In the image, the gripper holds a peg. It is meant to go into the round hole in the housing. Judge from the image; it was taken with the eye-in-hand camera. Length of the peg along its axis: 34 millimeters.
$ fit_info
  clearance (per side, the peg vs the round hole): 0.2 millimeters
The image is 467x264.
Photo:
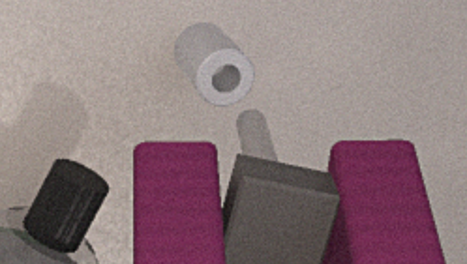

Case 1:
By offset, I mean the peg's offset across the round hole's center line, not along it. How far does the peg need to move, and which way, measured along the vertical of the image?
3 mm toward the top

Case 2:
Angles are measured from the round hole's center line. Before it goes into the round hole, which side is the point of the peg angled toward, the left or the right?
It's angled toward the right.

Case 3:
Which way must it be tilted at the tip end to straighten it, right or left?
left

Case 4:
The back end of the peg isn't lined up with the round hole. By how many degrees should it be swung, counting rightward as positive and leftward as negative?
+13°
